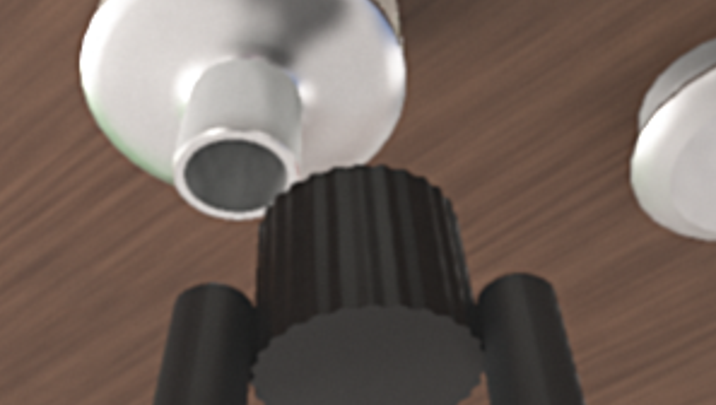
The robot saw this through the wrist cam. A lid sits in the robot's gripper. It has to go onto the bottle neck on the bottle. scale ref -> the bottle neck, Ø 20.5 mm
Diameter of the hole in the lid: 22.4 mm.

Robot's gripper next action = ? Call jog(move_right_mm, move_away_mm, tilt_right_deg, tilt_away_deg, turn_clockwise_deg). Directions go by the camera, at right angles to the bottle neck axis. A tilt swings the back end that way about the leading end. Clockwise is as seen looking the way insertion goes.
jog(-18.3, 9.4, -1, -1, 0)
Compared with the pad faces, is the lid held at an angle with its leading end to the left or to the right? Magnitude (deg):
2.6 degrees left
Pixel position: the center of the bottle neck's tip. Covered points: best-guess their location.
[236, 177]
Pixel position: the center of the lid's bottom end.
[358, 234]
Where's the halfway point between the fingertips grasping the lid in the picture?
[365, 305]
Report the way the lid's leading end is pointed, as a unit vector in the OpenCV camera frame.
[-0.08, -0.60, 0.80]
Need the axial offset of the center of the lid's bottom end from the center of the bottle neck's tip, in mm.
20
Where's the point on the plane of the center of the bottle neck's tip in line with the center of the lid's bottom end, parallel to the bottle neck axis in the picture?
[353, 136]
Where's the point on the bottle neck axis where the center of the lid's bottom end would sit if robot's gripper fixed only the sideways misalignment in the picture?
[223, 277]
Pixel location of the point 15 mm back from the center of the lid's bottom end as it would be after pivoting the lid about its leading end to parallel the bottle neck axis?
[363, 330]
